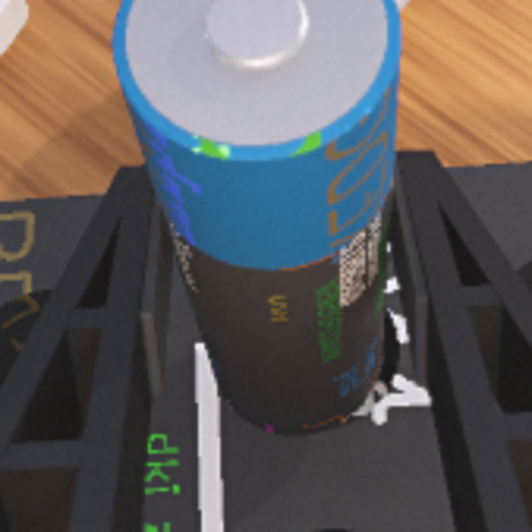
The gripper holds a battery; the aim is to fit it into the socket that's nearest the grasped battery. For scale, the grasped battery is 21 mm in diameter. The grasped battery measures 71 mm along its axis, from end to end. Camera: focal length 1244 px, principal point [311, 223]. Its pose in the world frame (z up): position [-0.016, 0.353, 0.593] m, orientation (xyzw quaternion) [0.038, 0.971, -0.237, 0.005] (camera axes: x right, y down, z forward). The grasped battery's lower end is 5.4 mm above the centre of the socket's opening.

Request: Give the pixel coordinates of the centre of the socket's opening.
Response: [312, 348]
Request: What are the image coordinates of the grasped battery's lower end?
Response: [296, 353]
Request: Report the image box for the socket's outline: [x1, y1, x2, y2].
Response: [226, 270, 399, 431]
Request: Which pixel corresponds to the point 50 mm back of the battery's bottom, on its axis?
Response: [272, 161]
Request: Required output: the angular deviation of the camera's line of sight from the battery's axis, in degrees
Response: 19.5 degrees
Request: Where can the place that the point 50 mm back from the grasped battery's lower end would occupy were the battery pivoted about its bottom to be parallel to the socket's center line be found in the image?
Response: [274, 143]
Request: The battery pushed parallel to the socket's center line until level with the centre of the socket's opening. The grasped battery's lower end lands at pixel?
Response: [298, 369]
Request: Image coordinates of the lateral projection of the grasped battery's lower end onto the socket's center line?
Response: [311, 332]
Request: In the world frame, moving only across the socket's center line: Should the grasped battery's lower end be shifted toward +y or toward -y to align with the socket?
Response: -y
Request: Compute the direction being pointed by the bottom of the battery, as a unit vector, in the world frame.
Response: [-0.01, -0.03, -1.00]
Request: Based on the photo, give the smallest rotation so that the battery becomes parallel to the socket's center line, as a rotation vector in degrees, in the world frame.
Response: [2, 0, 0]
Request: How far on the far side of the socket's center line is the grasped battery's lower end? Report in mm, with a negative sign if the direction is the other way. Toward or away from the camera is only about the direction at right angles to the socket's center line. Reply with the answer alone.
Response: -3
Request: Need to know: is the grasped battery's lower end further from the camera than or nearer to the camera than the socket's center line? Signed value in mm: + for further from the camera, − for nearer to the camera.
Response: -3
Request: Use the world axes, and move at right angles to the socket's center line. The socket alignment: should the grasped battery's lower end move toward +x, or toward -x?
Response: -x
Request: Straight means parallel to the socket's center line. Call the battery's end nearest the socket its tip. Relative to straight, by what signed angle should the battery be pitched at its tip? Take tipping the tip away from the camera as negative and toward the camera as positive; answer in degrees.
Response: +2.0°
